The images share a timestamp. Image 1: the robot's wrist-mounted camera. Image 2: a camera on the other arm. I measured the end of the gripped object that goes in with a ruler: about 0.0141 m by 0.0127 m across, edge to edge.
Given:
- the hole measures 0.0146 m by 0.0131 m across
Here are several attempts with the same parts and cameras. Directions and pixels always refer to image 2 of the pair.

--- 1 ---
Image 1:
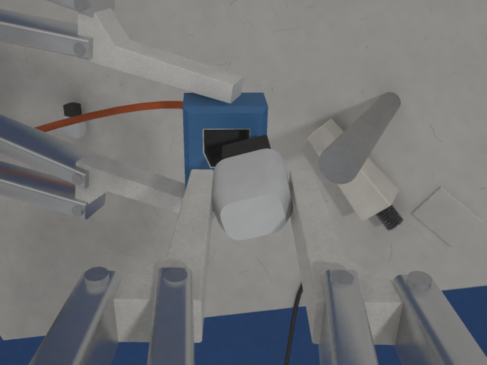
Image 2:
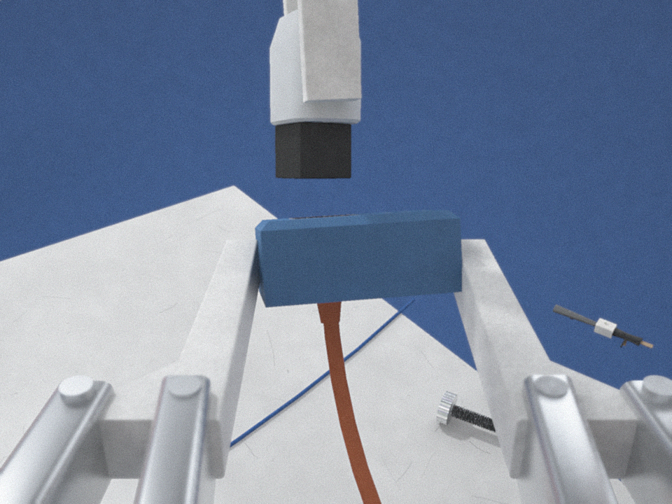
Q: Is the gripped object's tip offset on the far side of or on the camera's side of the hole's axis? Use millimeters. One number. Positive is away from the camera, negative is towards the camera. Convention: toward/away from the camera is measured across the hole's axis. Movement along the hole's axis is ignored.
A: +6.8
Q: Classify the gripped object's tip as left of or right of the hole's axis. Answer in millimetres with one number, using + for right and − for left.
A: -1.4
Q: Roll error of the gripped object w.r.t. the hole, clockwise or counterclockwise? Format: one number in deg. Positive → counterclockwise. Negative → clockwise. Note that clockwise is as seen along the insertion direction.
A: +17
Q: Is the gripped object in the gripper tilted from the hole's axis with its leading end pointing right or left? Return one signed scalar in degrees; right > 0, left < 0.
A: -4
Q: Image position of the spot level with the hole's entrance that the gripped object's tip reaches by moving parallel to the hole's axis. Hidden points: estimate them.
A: (317, 216)
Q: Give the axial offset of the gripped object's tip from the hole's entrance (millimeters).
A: 8.3 mm

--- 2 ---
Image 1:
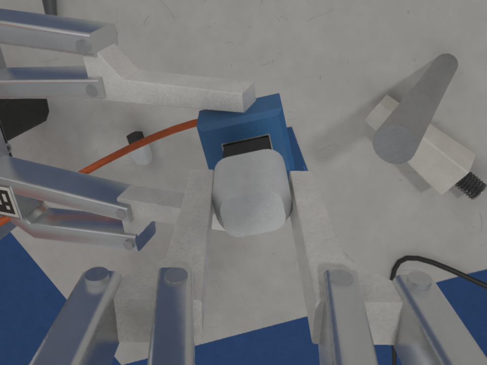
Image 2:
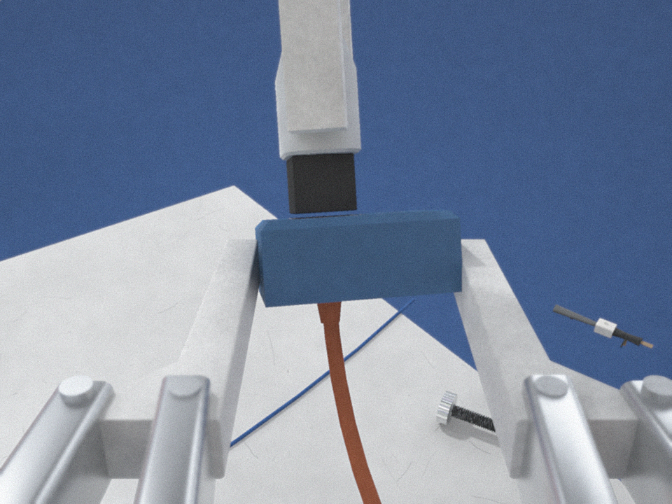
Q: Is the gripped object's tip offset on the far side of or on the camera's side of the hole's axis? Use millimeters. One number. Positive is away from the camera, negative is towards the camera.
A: +0.1
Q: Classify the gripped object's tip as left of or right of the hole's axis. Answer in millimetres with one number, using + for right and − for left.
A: -0.1
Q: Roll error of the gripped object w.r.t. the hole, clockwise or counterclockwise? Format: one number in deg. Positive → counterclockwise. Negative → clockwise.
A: 0
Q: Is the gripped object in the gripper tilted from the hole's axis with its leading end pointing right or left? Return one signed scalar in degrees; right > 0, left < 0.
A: 0
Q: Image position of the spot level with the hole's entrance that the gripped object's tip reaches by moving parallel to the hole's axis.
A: (323, 216)
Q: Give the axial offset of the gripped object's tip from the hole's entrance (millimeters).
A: 1.0 mm

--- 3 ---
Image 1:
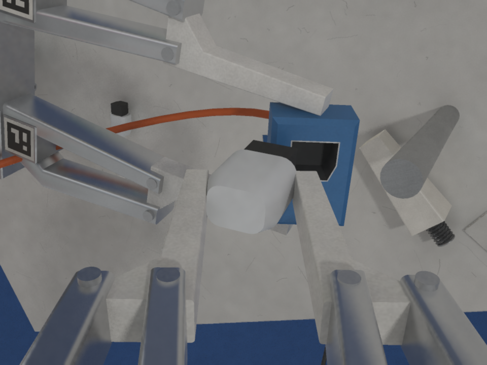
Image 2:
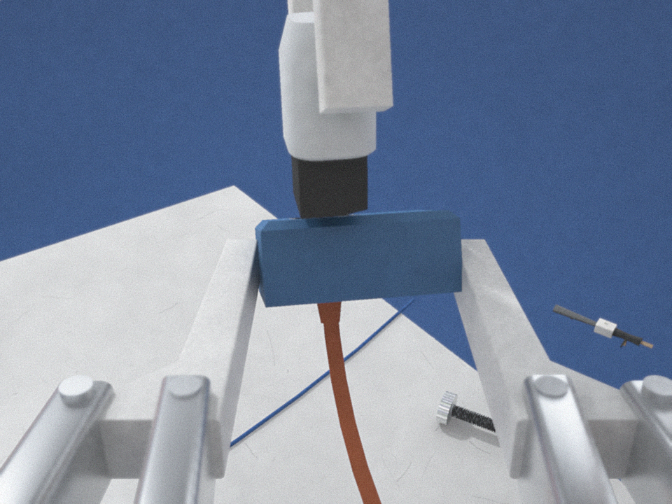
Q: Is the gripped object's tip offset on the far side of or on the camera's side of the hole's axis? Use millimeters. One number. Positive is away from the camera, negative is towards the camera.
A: -12.8
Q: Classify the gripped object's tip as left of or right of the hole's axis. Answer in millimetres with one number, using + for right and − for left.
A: +1.4
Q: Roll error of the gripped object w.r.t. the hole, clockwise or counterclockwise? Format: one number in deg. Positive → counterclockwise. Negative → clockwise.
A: -1
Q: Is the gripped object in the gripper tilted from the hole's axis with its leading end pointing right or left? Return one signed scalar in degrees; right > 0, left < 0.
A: -2
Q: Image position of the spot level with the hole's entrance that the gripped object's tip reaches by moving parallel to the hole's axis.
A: (330, 217)
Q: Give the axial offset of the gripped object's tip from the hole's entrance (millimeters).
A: 2.6 mm

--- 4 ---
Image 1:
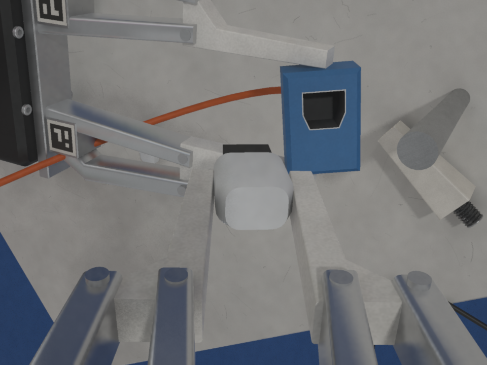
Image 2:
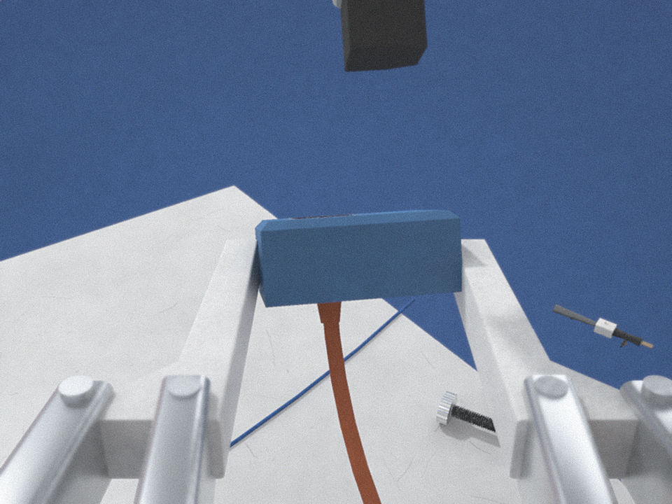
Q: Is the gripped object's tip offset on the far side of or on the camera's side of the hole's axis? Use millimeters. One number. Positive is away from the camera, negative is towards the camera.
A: -26.9
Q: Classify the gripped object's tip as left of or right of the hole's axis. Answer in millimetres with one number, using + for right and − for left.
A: +13.0
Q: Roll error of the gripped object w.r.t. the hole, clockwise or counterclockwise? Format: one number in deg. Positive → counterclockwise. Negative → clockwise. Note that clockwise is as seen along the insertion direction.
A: -5
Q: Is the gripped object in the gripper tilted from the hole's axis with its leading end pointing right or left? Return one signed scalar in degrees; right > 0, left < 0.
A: +1
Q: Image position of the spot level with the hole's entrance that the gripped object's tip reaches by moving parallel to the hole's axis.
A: (393, 215)
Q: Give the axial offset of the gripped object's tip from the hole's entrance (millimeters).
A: 26.1 mm

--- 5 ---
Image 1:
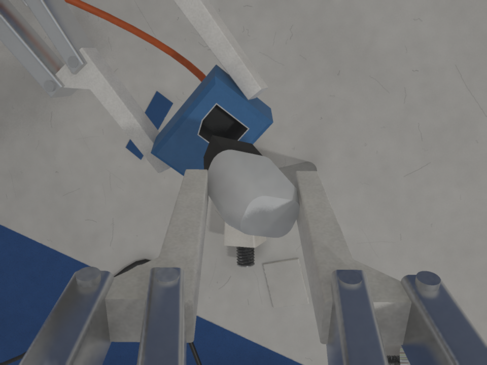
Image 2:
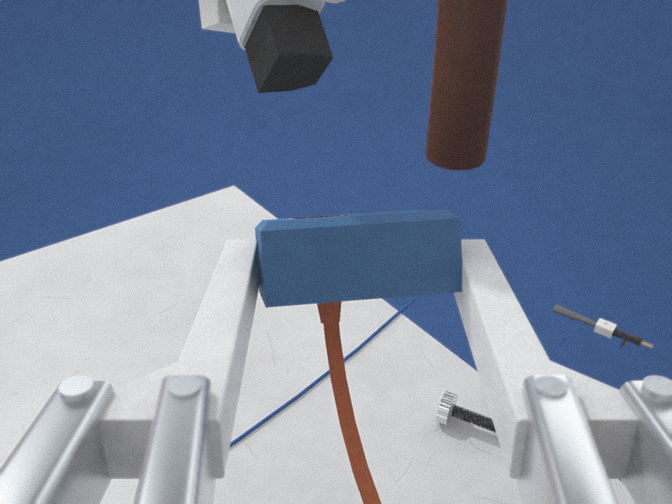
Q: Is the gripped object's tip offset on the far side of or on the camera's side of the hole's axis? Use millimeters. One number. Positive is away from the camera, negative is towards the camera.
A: -1.0
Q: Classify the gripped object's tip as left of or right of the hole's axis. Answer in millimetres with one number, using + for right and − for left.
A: -3.6
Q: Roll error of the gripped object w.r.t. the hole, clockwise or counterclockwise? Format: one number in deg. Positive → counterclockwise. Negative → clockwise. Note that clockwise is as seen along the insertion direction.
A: +18
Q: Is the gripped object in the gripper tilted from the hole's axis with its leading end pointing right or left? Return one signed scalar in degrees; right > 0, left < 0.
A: +13
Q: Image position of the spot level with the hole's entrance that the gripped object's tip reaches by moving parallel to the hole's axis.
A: (306, 217)
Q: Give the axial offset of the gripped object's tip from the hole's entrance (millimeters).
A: 29.3 mm
